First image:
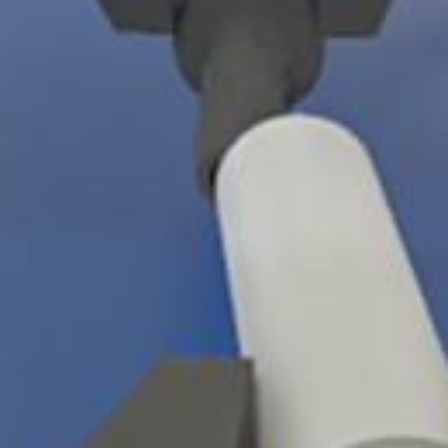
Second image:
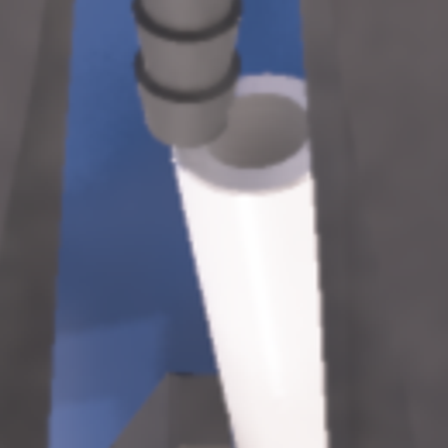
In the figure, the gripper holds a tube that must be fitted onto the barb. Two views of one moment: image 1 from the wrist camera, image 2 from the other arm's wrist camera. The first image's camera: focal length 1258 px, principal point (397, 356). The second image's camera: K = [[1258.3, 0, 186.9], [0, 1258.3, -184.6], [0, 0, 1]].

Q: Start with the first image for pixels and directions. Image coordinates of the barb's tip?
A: (233, 179)
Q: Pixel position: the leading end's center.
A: (295, 187)
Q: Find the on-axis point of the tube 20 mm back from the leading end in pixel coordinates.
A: (331, 320)
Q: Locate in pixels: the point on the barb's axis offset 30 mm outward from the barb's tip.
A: (202, 424)
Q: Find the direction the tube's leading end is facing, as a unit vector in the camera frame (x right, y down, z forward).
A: [-0.19, -0.58, 0.79]
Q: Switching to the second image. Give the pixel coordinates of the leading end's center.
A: (256, 129)
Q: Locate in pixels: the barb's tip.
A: (187, 117)
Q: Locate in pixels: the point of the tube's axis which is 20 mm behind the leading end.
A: (287, 309)
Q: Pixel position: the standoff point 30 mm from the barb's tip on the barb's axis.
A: (187, 358)
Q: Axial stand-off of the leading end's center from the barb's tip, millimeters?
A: 1.2 mm
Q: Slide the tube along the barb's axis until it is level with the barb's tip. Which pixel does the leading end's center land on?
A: (257, 118)
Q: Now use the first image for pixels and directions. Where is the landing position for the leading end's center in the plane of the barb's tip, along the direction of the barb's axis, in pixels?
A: (295, 179)
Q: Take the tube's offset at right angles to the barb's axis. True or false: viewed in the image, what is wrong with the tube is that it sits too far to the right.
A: True
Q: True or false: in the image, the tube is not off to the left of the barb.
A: True
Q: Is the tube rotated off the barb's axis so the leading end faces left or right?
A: Left
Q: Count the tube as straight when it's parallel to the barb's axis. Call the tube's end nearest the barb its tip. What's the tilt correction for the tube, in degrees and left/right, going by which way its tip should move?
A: 8° right
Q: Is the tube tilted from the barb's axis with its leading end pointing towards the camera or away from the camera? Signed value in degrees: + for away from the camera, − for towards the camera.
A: 5
